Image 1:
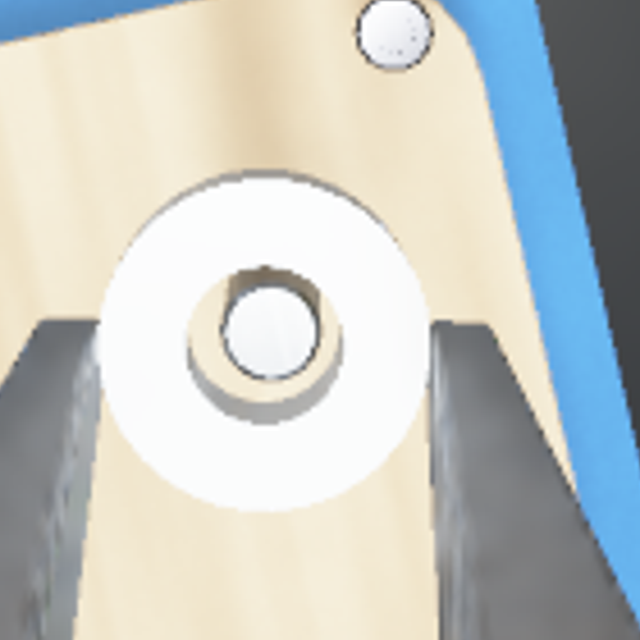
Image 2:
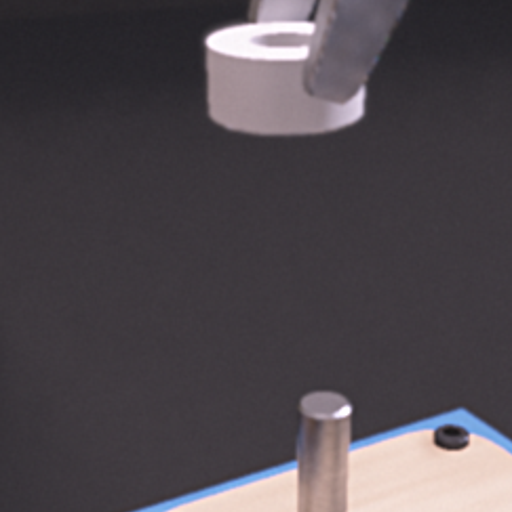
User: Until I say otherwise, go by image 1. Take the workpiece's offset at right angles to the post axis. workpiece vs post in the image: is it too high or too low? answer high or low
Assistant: high
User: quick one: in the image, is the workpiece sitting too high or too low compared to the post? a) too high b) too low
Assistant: a
